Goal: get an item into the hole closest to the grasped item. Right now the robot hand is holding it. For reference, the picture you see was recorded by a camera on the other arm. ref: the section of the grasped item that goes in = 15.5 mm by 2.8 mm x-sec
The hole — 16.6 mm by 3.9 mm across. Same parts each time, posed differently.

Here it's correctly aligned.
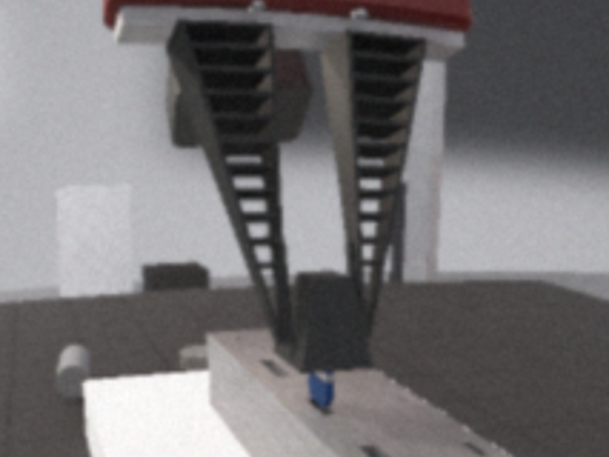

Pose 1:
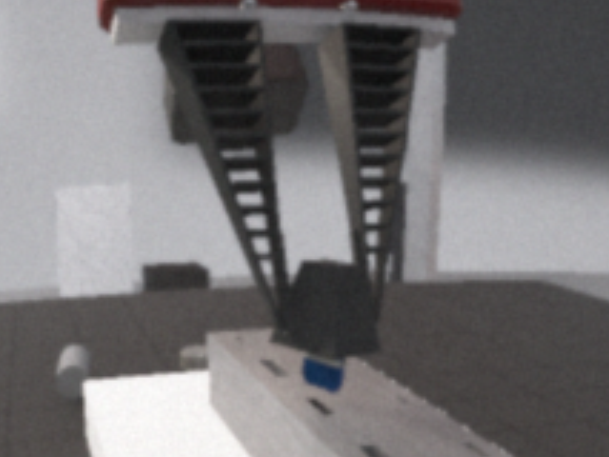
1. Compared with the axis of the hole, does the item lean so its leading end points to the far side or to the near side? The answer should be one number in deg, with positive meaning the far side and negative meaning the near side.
-0.9
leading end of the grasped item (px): (321, 387)
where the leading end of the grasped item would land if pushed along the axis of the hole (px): (320, 401)
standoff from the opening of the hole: 4.7 mm

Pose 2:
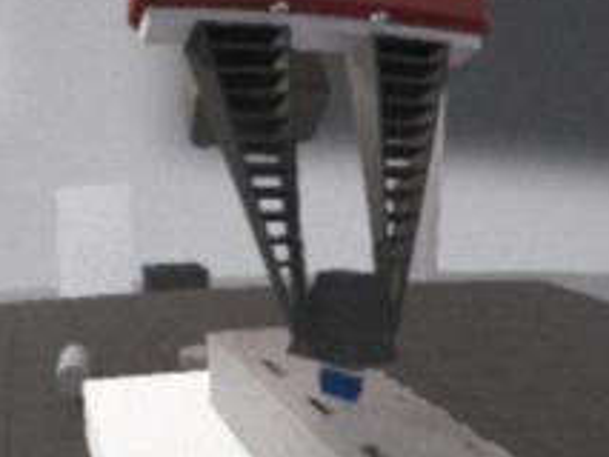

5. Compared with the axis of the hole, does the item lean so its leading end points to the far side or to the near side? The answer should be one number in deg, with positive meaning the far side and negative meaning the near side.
-0.3
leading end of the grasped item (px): (339, 397)
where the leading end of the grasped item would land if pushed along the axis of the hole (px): (339, 403)
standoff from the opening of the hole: 1.9 mm

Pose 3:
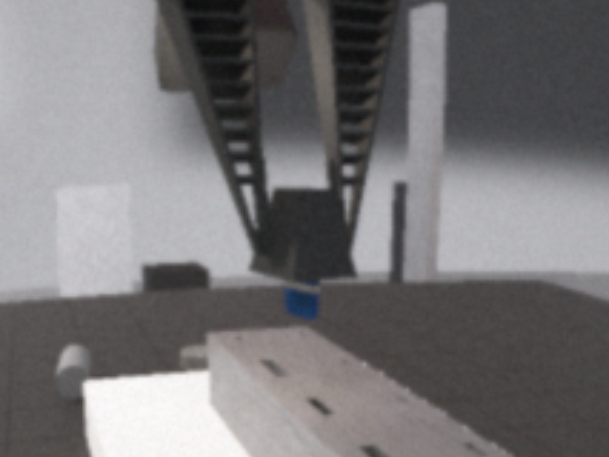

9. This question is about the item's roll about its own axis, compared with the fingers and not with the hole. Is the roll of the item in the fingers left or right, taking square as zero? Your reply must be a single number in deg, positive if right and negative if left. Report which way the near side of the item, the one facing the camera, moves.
13.4

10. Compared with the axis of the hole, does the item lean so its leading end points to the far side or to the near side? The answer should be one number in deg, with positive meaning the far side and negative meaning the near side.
-0.4
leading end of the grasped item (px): (301, 316)
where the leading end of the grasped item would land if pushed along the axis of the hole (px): (299, 398)
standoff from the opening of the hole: 27.4 mm
